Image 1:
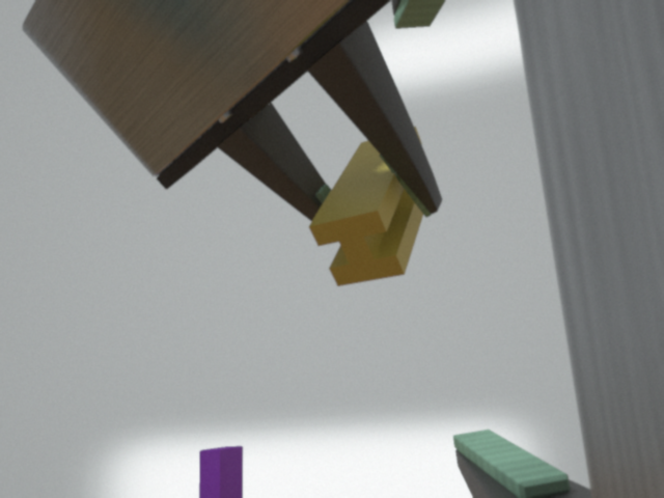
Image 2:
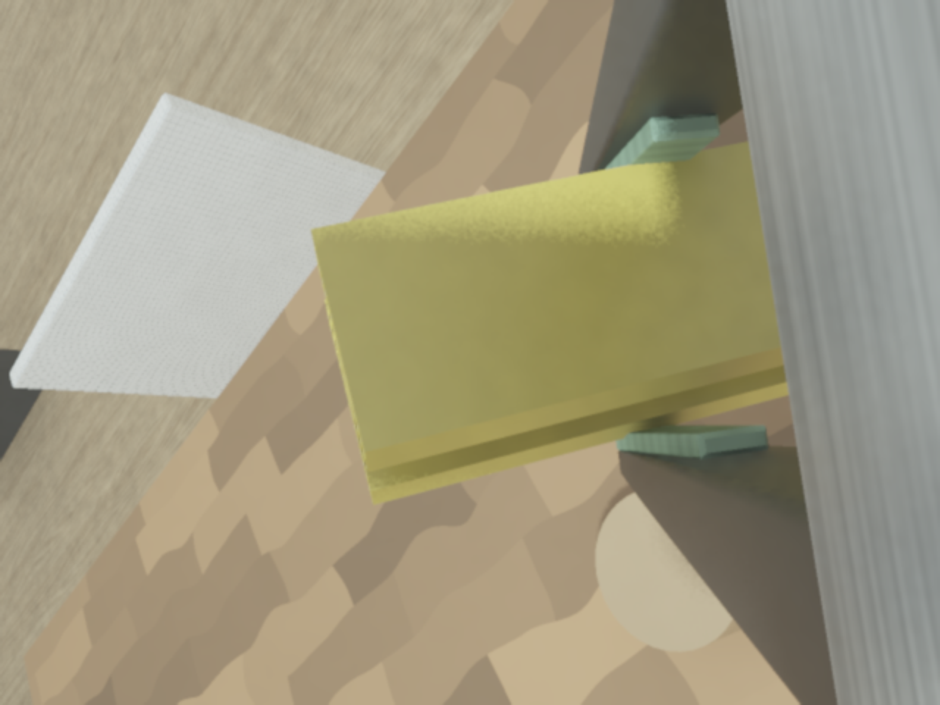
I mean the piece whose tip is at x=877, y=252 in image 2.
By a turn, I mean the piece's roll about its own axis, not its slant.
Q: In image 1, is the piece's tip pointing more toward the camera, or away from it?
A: Toward
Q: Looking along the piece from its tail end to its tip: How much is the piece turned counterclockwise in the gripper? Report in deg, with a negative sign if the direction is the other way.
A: 17
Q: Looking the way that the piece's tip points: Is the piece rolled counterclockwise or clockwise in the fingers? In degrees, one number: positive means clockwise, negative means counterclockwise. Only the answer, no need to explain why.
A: -17
